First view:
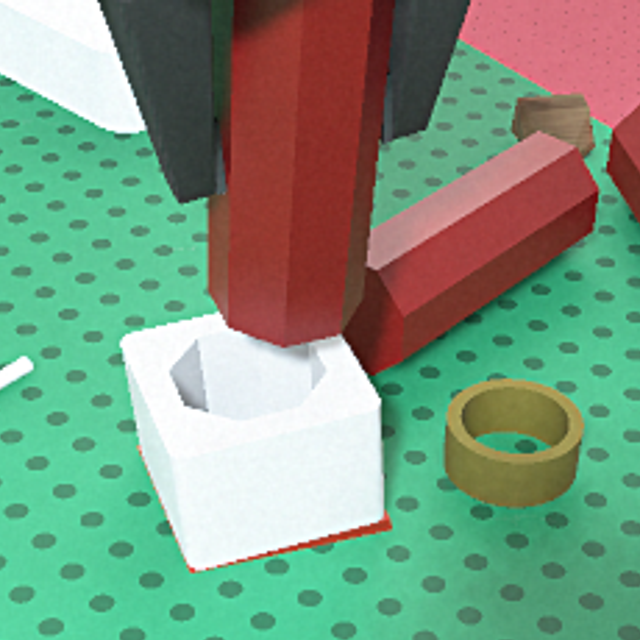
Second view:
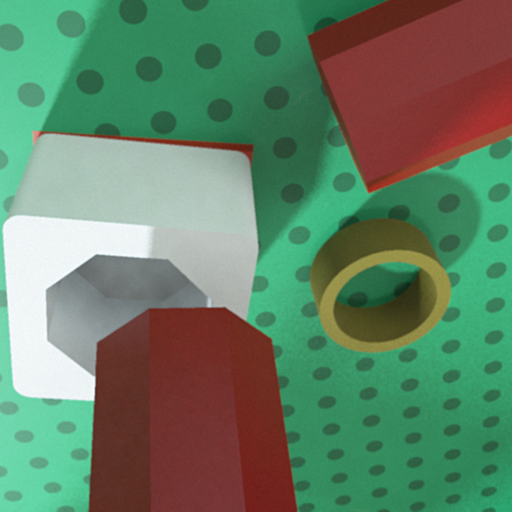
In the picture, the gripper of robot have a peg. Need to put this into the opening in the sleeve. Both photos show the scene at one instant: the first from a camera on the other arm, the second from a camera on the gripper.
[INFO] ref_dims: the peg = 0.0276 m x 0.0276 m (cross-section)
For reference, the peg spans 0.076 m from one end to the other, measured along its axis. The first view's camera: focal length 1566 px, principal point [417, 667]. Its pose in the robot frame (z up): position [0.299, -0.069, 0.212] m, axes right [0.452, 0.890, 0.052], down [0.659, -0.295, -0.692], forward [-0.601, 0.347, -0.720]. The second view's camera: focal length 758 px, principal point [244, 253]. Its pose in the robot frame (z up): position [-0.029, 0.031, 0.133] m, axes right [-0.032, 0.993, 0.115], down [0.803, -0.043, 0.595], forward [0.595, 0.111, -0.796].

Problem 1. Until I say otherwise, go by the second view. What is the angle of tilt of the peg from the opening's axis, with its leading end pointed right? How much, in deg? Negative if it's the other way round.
-4
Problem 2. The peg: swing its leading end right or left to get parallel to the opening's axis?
Right
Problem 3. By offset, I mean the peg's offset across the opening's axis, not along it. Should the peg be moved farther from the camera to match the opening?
Yes
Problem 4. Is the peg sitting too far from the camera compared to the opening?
No
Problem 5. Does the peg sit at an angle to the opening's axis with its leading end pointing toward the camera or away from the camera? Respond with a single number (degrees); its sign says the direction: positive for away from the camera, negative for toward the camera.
-9
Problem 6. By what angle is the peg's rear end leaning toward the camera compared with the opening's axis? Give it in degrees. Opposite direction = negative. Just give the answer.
-9
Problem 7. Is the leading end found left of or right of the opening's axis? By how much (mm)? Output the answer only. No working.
Right, 10 mm
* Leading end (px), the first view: [285, 293]
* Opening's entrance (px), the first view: [247, 371]
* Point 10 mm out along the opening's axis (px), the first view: [242, 328]
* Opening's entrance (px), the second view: [128, 321]
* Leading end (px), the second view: [184, 362]
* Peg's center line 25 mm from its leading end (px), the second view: [191, 507]
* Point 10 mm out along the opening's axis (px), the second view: [124, 361]
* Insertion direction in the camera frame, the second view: [-0.04, -0.59, 0.81]
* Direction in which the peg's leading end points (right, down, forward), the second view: [-0.09, -0.72, 0.69]
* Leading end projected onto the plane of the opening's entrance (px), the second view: [186, 310]
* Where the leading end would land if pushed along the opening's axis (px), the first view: [290, 349]
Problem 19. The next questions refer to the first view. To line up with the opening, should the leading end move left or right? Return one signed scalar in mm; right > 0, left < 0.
-9
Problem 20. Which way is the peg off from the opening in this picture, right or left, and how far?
Right, 9 mm
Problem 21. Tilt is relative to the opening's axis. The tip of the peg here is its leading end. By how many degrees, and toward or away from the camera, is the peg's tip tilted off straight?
8 degrees, away from the camera.
